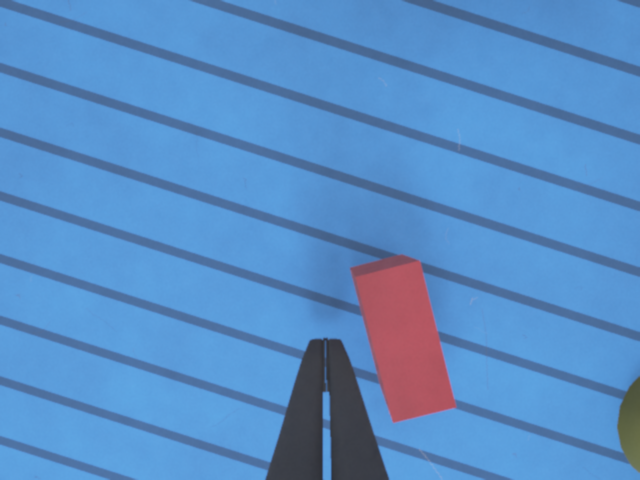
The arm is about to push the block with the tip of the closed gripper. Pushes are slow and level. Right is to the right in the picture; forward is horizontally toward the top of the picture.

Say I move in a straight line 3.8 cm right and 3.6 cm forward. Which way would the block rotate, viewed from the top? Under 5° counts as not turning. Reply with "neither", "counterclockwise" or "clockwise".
clockwise

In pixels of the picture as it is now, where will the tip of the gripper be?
(411, 262)
